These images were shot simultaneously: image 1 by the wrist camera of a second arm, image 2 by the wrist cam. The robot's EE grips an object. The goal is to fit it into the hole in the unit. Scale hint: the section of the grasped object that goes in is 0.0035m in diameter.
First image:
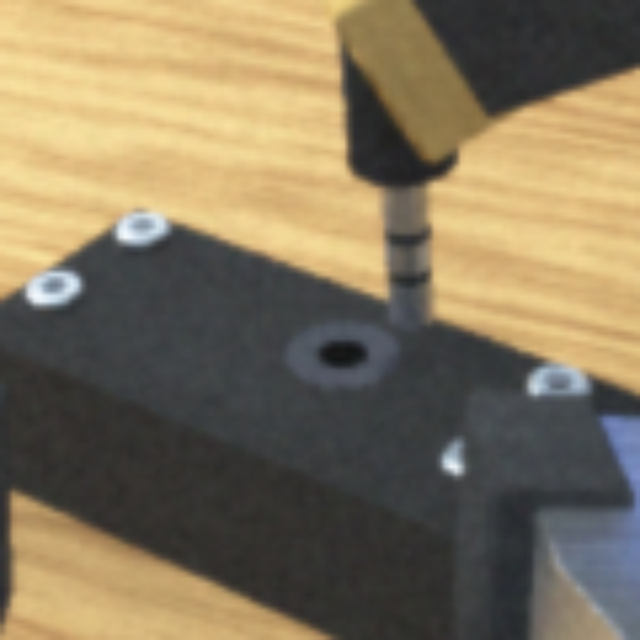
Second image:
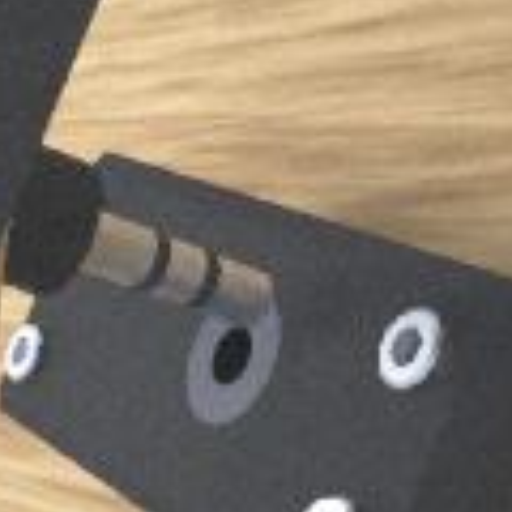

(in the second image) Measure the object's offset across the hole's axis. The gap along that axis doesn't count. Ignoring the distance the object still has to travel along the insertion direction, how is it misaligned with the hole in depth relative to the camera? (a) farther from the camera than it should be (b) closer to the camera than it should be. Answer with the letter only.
b
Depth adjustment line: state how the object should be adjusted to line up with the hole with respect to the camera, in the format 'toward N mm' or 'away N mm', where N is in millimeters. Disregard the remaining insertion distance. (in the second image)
away 4 mm
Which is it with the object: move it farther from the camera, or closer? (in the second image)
Move it farther from the camera, 4 mm.
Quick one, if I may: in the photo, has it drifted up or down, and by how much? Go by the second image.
Up, 4 mm
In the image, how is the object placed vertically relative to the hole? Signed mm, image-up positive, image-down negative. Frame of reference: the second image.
+4 mm
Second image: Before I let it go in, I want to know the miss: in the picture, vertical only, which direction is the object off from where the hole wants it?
Up
